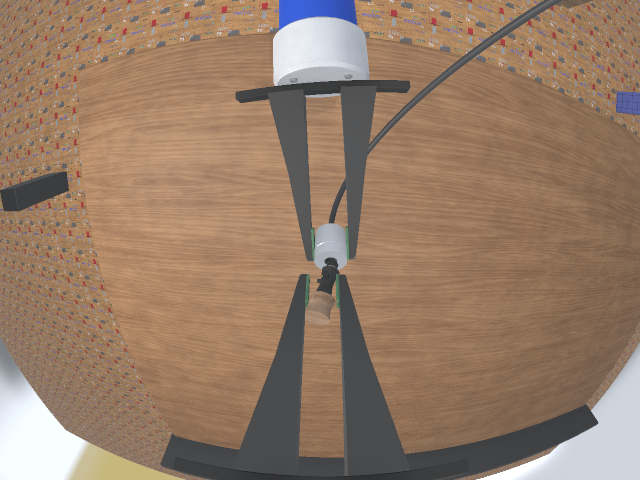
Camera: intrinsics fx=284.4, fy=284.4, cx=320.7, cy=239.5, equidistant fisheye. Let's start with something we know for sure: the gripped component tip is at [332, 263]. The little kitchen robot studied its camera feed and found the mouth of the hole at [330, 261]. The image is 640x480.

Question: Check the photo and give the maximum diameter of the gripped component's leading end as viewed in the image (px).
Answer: 11 px
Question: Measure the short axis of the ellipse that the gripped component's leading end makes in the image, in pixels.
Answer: 7 px
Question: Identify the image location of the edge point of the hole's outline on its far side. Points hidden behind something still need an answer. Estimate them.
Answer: [330, 264]
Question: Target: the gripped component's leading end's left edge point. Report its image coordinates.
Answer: [327, 262]
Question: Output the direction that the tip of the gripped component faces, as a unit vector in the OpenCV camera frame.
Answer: [0.26, -0.70, 0.67]
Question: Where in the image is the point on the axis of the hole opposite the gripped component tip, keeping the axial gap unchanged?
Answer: [330, 264]
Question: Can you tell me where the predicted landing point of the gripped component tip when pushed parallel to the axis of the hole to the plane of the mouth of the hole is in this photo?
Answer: [332, 260]
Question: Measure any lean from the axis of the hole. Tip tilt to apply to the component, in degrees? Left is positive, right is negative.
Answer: +14°
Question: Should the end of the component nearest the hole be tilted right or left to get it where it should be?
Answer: left
